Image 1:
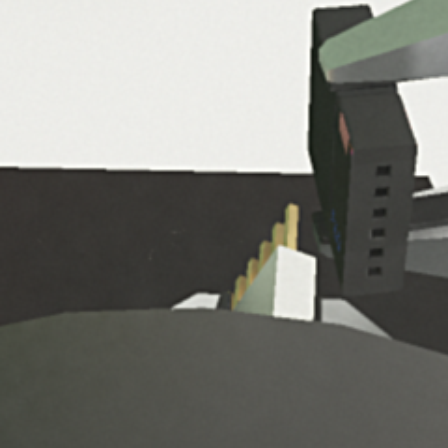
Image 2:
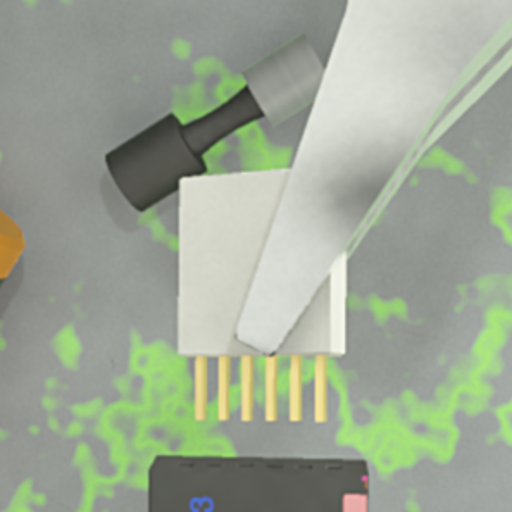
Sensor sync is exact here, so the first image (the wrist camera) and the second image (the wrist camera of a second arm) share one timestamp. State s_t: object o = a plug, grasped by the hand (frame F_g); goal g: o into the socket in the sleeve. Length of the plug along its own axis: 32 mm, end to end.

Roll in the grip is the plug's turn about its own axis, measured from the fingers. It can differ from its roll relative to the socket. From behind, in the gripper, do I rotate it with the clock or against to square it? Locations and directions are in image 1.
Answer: against
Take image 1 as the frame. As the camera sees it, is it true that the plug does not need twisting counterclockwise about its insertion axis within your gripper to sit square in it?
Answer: No
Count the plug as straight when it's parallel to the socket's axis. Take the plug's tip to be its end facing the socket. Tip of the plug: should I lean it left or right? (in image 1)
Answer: Left.
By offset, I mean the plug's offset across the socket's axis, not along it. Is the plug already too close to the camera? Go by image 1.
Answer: Yes
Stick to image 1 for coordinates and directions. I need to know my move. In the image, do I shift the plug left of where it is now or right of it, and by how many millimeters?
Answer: Right of it, 15 mm
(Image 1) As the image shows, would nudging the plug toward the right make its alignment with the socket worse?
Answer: No
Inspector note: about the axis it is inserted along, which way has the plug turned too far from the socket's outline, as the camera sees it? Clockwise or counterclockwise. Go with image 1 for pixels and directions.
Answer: clockwise
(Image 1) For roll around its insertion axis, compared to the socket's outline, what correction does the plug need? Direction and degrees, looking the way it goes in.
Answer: Counterclockwise 25°
